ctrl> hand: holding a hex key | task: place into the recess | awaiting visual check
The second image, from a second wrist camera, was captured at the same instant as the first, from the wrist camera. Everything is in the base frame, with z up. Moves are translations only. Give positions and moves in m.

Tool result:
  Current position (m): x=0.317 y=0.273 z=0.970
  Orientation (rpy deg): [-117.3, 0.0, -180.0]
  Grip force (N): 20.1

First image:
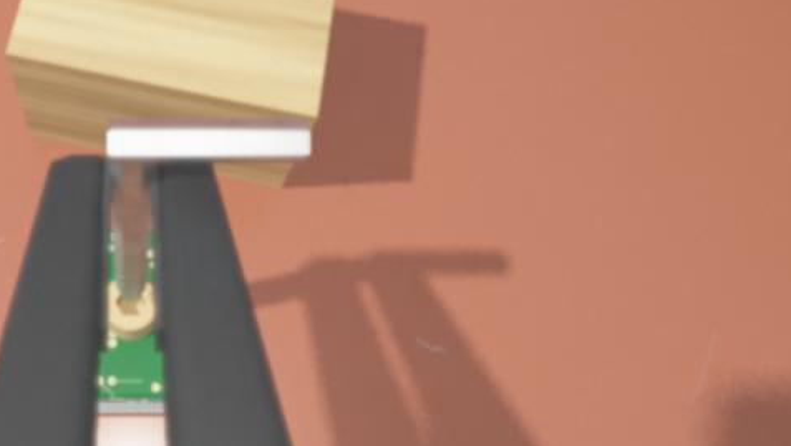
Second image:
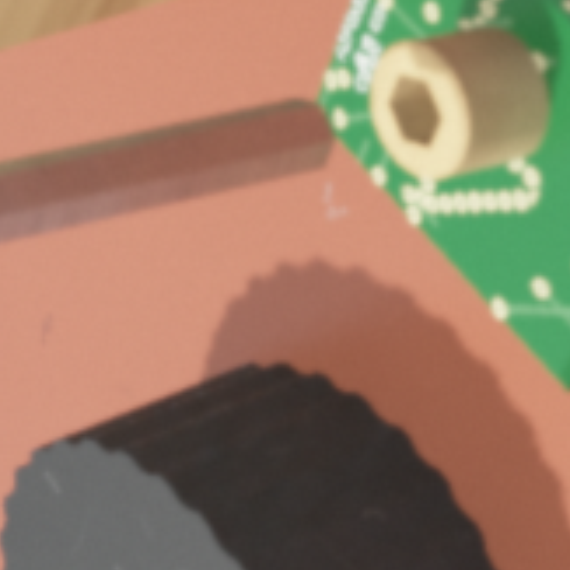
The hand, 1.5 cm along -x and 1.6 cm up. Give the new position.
x=0.302 y=0.273 z=0.986
